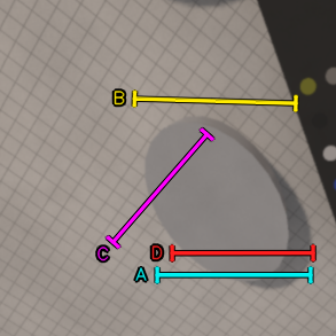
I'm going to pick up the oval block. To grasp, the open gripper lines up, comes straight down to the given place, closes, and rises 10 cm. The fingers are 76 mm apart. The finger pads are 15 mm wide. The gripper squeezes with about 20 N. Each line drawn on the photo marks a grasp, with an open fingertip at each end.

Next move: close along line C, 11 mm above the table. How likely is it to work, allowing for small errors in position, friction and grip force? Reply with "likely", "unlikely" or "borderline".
unlikely
